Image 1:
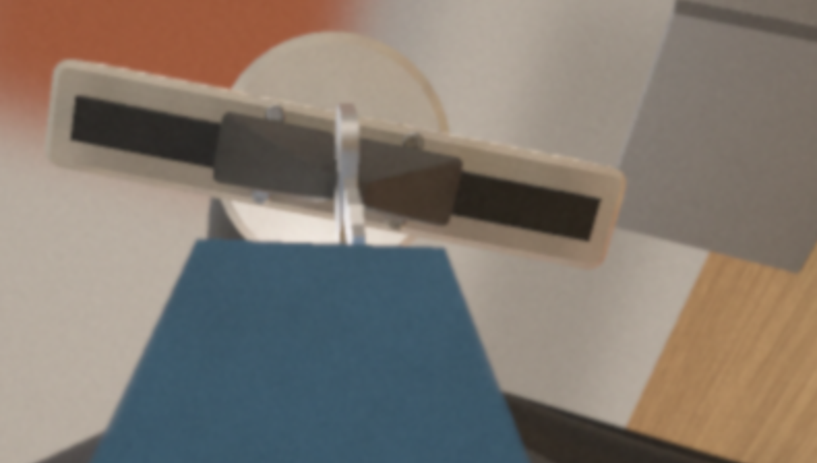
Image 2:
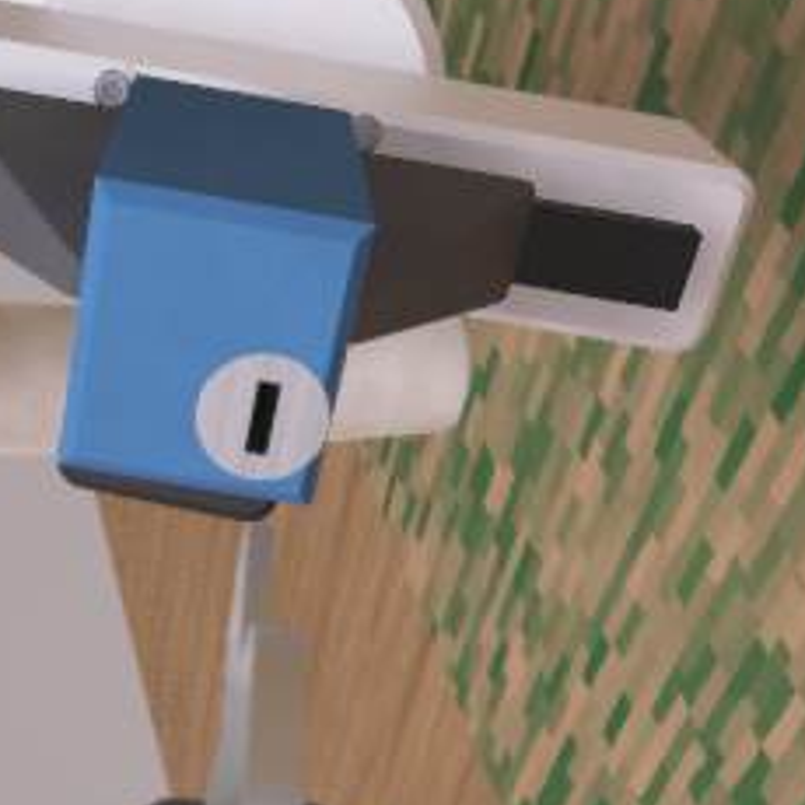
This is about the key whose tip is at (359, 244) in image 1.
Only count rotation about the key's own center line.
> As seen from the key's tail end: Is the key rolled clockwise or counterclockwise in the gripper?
clockwise
